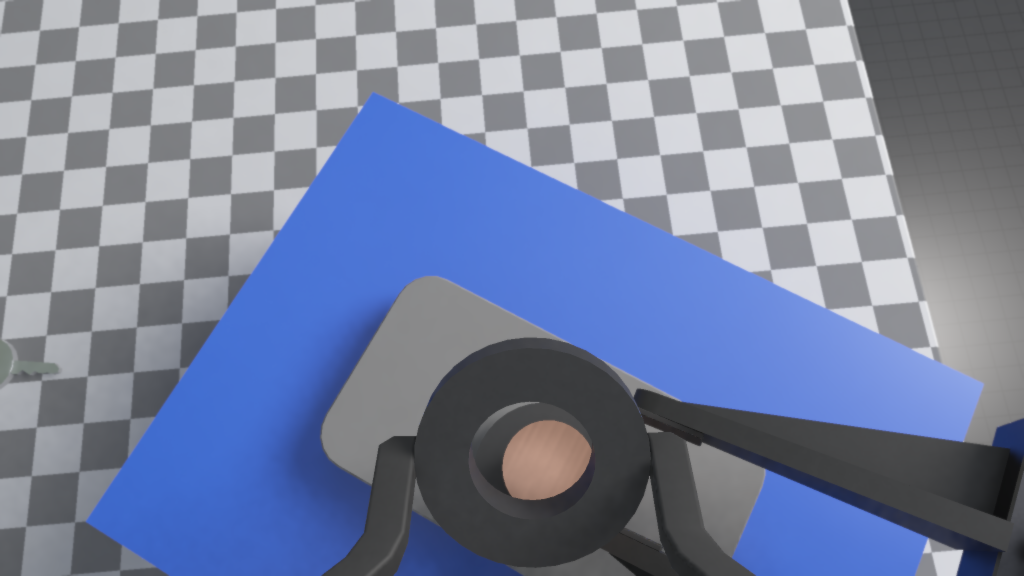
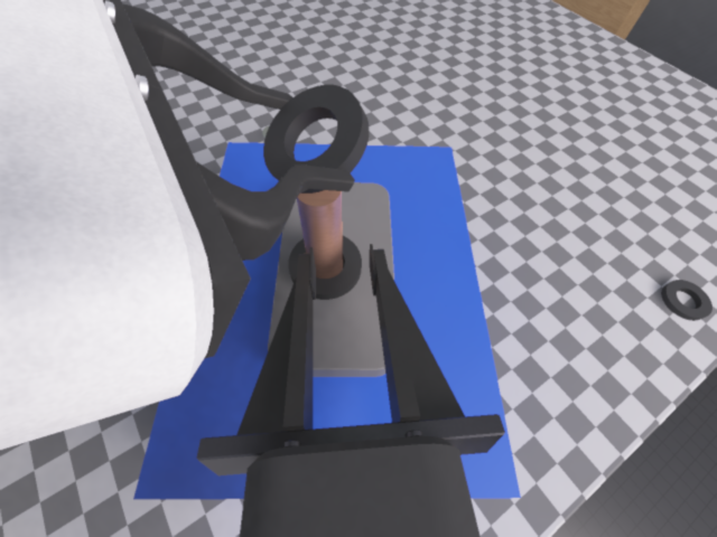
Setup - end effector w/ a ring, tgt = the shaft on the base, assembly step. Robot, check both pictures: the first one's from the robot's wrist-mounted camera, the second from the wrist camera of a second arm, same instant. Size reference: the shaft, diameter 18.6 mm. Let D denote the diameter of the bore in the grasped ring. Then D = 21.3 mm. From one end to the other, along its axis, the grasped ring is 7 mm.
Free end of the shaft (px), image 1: (548, 467)
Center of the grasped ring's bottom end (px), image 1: (531, 444)
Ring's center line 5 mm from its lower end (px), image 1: (531, 457)
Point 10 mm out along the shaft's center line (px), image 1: (550, 465)
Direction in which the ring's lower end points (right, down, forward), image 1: [0.02, -0.21, 0.98]
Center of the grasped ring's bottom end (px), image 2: (319, 144)
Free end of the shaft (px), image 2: (318, 188)
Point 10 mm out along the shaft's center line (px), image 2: (316, 170)
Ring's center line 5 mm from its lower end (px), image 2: (312, 136)
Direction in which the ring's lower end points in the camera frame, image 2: [0.39, 0.26, 0.88]
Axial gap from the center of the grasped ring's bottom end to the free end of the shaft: 0.018 m
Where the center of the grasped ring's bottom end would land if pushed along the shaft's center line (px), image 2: (322, 180)
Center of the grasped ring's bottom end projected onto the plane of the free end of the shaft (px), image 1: (531, 450)
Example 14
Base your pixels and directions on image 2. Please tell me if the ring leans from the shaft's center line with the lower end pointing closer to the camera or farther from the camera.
Farther
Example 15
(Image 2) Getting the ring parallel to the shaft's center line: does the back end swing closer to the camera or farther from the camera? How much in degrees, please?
11° farther
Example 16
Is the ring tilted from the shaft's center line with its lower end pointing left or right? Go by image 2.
Right
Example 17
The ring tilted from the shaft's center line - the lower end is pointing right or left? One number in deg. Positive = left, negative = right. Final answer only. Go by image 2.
-26
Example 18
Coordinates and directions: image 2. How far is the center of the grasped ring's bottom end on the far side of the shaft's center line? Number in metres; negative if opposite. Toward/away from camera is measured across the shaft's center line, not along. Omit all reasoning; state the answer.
0.004
